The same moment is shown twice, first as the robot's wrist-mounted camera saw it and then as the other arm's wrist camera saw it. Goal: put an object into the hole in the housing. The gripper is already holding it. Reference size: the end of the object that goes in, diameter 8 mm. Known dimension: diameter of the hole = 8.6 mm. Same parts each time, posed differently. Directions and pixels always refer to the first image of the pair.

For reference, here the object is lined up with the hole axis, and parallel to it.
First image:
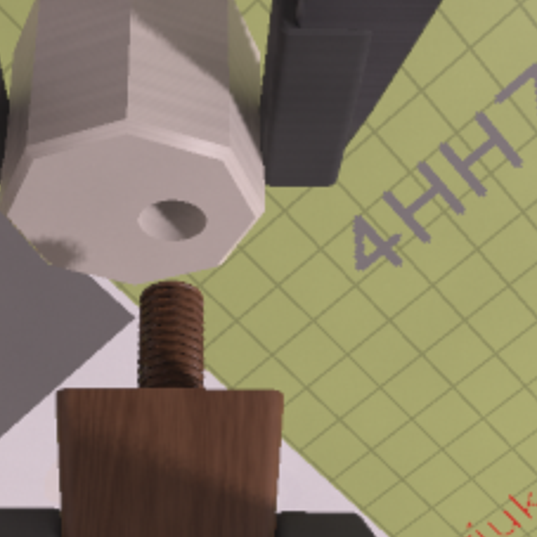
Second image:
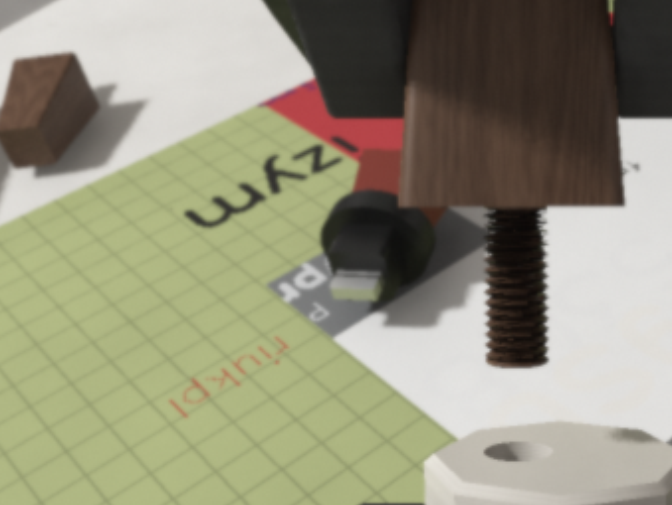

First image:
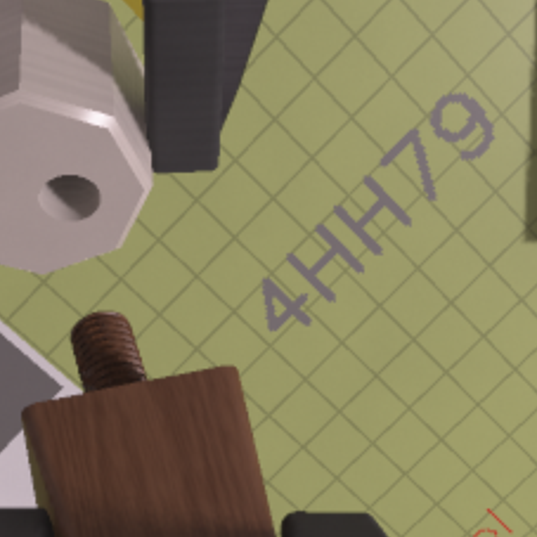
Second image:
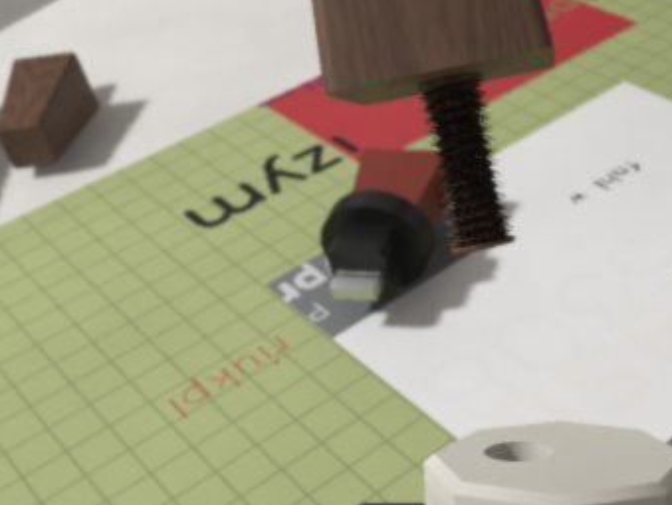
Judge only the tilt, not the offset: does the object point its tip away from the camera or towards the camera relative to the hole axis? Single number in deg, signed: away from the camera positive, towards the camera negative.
+1
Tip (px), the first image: (99, 330)
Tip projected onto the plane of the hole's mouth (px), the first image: (96, 195)
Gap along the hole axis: 25.3 mm

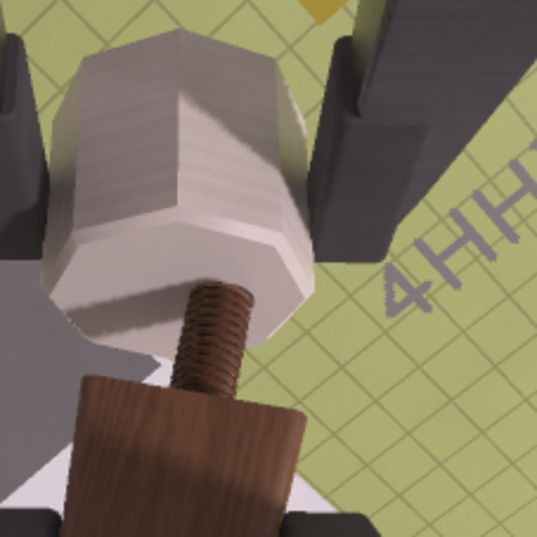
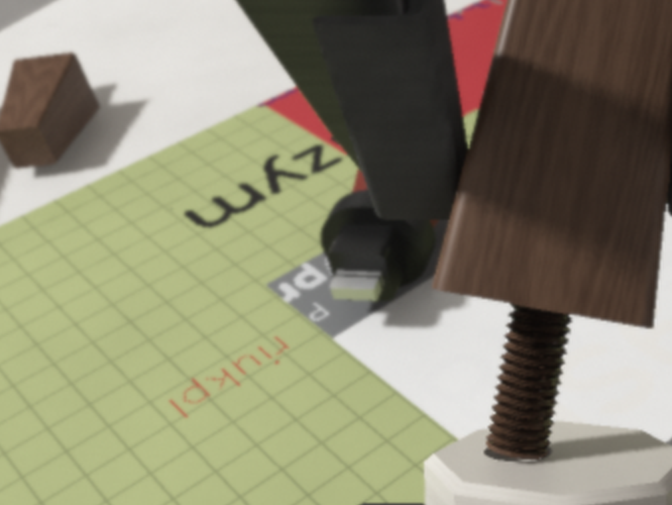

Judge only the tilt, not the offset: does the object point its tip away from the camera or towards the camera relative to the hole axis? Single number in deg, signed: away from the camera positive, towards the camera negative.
-1
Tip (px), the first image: (221, 298)
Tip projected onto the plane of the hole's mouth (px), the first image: (221, 292)
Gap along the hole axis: 0.8 mm

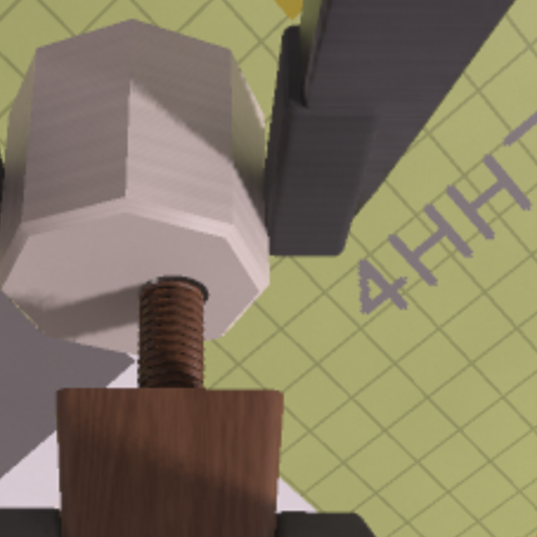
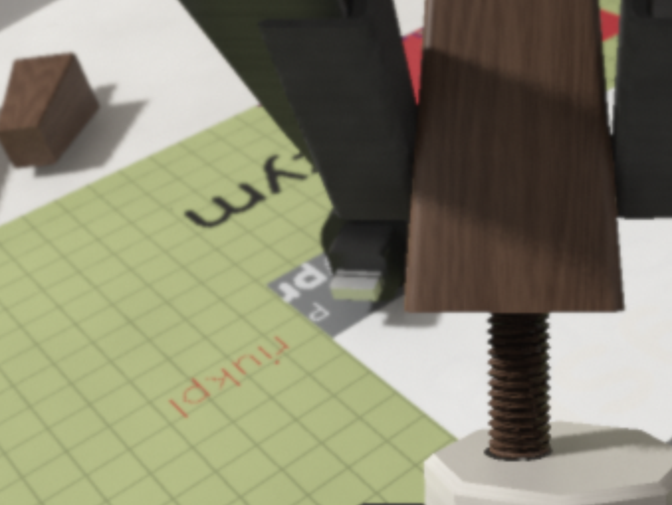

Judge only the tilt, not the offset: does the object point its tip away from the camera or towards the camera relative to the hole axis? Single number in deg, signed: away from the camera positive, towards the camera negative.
0
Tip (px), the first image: (171, 296)
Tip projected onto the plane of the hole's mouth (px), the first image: (171, 295)
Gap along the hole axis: 0.2 mm
